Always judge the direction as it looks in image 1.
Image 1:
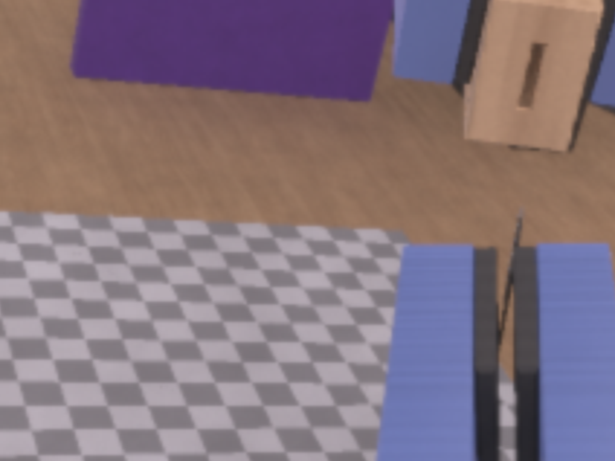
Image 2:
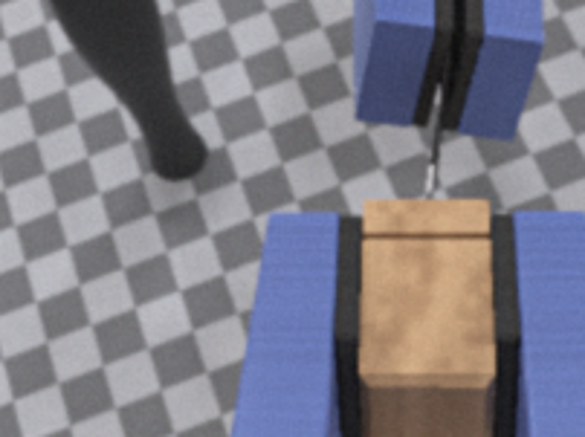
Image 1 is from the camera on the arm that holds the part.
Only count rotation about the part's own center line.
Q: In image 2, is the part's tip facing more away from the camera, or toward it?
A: Toward

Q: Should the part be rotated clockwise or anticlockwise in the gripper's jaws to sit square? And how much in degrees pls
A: 10.9° anticlockwise
